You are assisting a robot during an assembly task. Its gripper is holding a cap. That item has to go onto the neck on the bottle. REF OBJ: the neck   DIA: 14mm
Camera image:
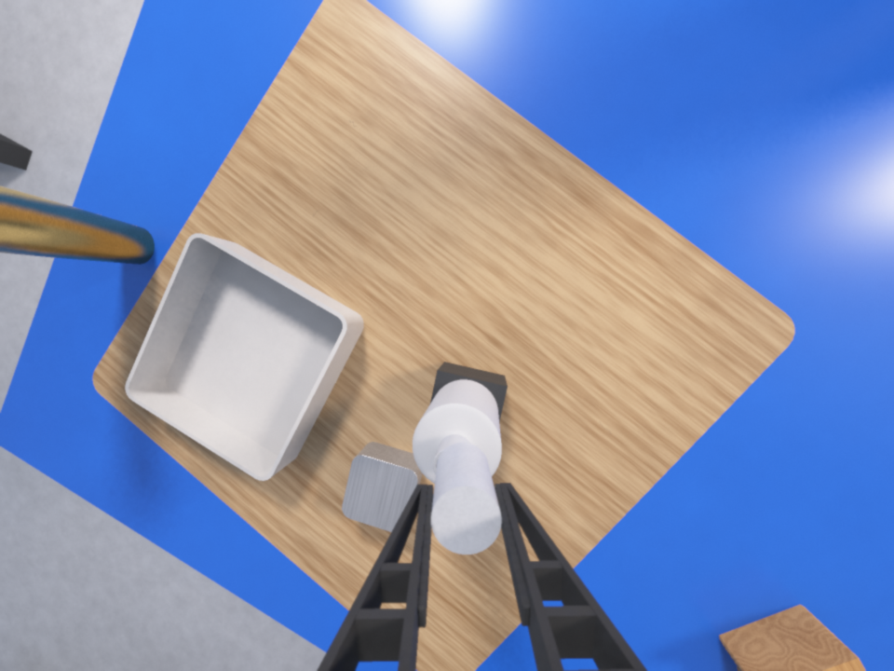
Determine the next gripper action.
Tilt the cap's tail end 5.7° left and 2.6° farther from the camera, pivoting on its leading end. Move the cap 4 mm left and 5 mm farther from the camera. Then guide it straight on.
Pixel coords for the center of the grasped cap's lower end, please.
(462, 467)
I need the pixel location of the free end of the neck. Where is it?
(451, 466)
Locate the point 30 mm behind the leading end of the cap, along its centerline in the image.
(466, 520)
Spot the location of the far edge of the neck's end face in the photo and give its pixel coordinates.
(448, 484)
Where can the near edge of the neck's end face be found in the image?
(455, 448)
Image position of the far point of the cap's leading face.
(457, 492)
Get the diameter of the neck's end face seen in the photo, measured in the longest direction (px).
39 px
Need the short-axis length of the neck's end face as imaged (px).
36 px
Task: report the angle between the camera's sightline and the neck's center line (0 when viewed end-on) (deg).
26.3°
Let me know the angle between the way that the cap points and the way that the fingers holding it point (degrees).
8.2°
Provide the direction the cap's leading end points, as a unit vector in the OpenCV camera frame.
[0.02, -0.05, 1.00]
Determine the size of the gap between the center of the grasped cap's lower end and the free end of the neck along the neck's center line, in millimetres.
8 mm
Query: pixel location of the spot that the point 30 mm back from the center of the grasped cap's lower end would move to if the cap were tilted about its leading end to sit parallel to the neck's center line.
(453, 522)
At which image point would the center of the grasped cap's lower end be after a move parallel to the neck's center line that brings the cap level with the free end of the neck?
(464, 457)
